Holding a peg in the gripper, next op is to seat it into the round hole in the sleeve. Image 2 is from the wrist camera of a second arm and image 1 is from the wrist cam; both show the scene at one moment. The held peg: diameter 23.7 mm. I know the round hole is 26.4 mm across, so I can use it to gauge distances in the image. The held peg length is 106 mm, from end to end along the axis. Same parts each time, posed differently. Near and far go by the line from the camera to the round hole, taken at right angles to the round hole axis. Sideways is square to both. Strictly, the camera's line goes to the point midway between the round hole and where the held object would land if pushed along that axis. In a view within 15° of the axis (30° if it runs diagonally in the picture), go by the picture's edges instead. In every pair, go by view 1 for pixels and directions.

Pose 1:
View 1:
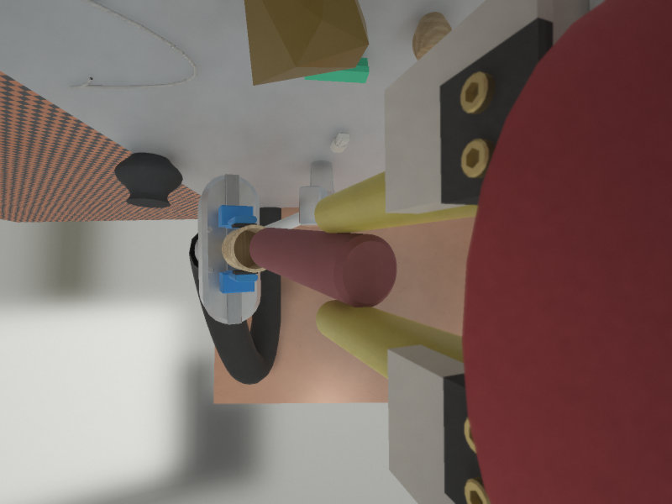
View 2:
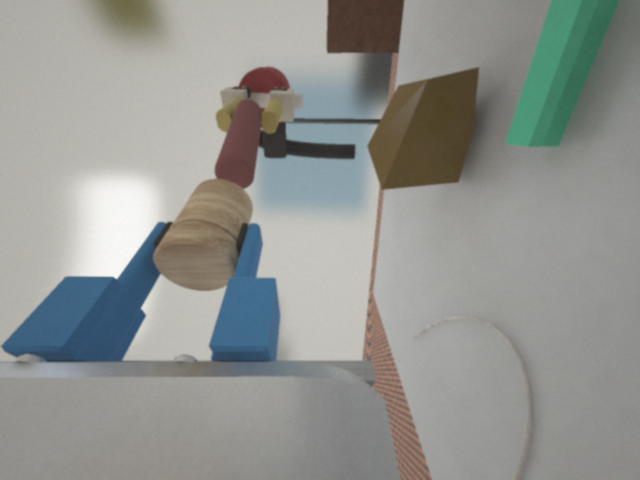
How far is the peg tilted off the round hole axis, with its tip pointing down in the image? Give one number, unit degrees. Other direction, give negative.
-5
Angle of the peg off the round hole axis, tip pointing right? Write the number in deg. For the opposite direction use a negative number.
-3
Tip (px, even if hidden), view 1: (269, 248)
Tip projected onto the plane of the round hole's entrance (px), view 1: (259, 248)
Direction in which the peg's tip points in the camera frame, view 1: [-0.47, -0.08, 0.88]

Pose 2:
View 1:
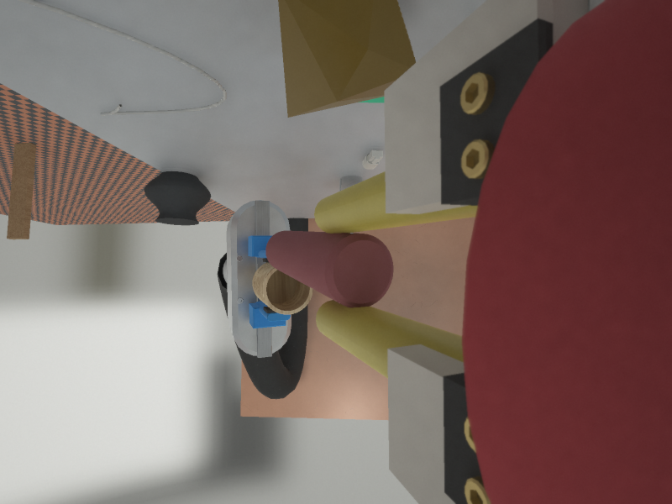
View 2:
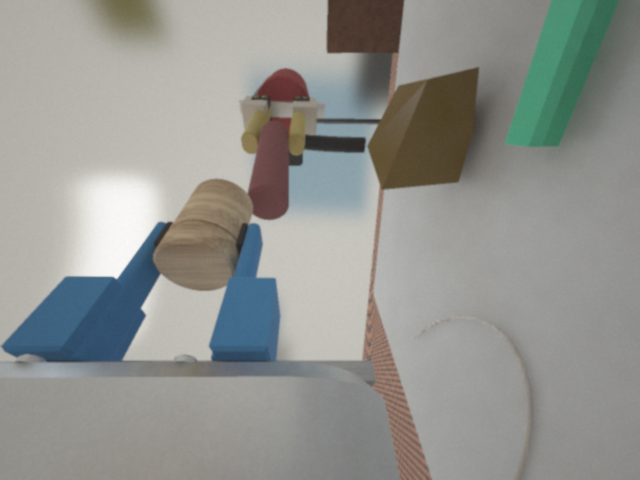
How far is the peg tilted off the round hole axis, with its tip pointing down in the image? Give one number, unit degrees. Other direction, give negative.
-4
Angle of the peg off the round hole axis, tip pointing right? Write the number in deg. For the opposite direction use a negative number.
0
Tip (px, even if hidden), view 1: (285, 250)
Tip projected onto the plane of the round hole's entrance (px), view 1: (284, 250)
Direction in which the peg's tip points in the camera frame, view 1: [-0.37, -0.07, 0.93]

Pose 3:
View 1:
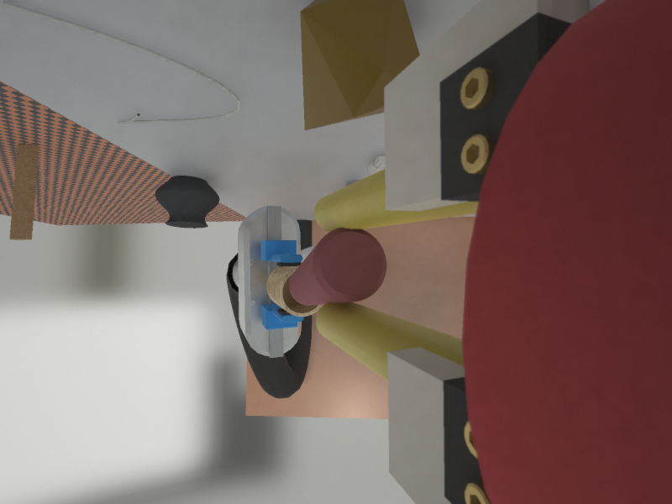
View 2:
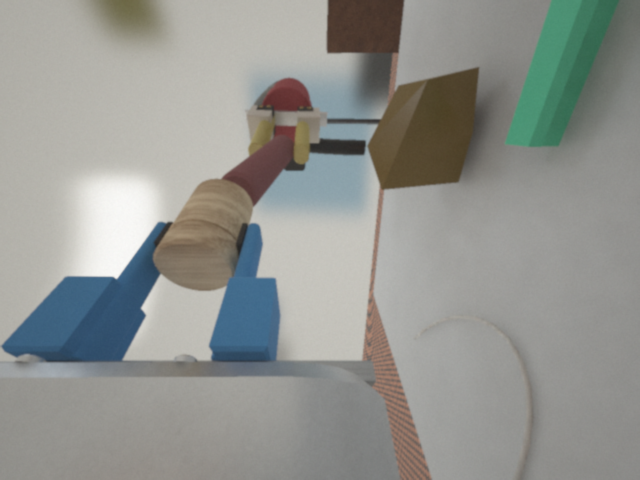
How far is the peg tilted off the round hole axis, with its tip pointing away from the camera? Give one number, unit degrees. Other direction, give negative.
12
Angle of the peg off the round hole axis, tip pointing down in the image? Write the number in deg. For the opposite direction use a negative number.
5
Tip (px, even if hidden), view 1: (308, 285)
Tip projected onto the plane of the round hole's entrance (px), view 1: (303, 284)
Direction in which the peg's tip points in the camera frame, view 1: [-0.21, 0.15, 0.97]

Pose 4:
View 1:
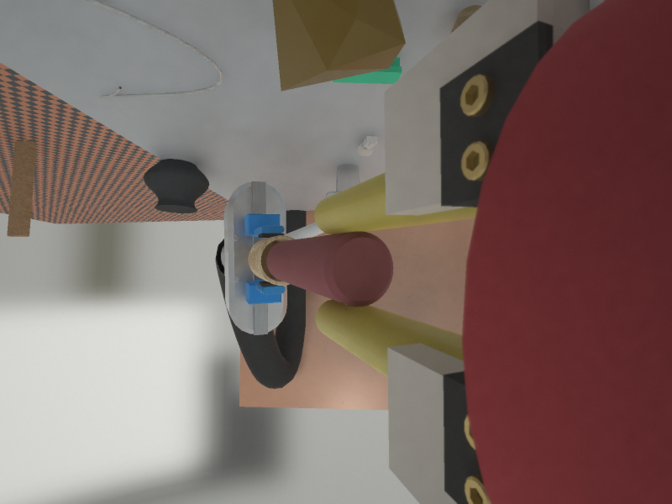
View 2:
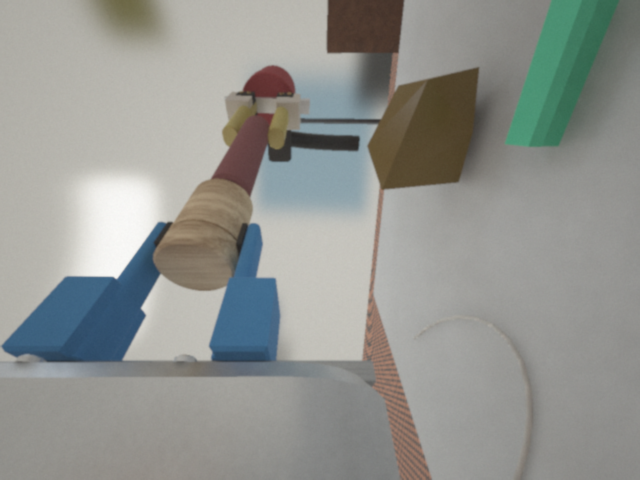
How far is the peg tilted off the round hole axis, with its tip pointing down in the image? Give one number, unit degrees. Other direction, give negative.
0
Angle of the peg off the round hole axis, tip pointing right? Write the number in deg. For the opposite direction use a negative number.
0
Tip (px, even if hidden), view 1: (286, 260)
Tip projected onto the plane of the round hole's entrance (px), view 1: (282, 260)
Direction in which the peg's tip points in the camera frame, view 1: [-0.36, 0.00, 0.93]

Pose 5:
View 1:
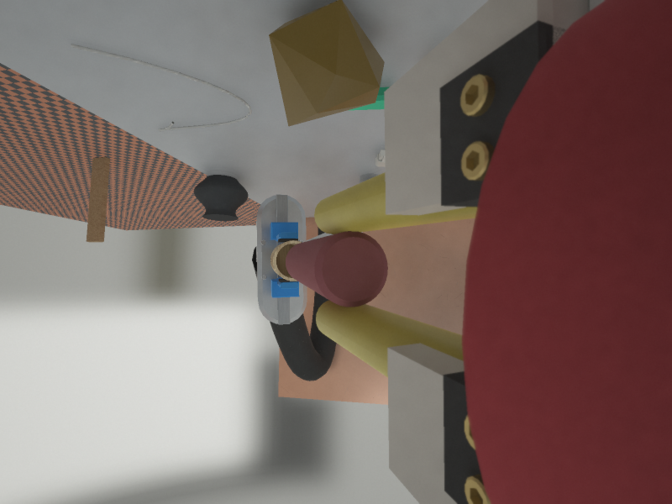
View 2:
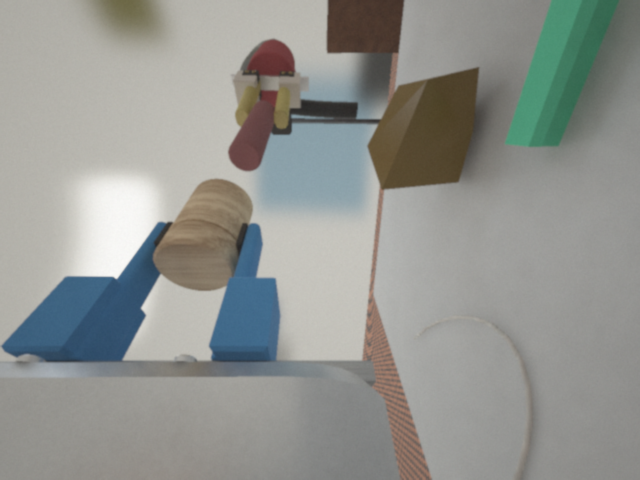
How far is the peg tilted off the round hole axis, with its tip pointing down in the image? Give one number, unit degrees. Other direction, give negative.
0
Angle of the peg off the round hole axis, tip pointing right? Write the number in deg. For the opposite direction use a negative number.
0
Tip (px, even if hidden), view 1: (305, 262)
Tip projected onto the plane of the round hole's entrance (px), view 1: (294, 260)
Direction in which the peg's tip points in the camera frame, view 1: [-0.23, 0.01, 0.97]

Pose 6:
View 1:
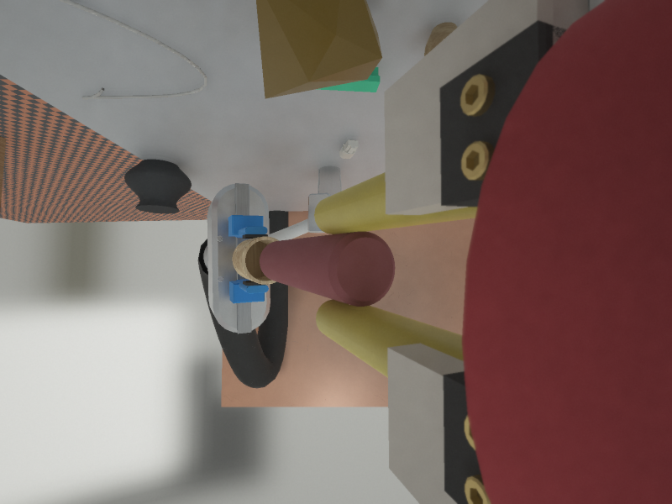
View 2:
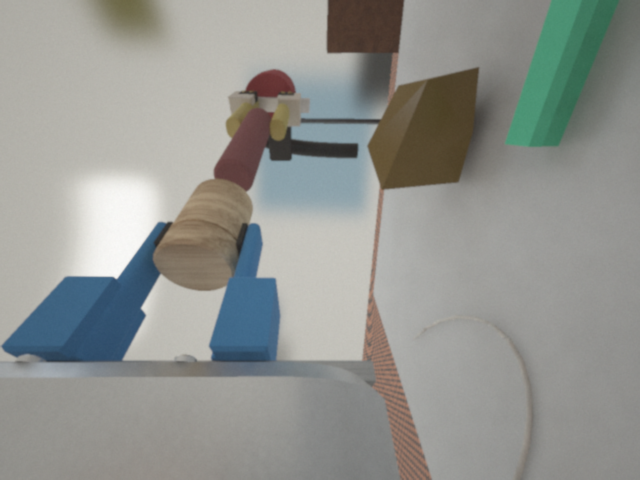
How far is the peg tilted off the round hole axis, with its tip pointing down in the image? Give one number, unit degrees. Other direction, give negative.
0
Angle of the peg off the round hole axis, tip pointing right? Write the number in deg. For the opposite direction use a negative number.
0
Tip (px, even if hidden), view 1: (279, 261)
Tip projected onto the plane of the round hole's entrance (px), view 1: (270, 260)
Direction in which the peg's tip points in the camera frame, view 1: [-0.41, 0.00, 0.91]
